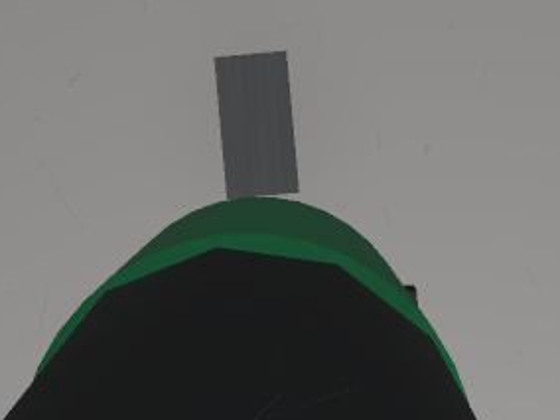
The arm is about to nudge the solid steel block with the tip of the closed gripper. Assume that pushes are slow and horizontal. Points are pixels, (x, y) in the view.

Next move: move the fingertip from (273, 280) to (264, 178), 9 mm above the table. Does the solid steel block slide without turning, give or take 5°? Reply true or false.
true
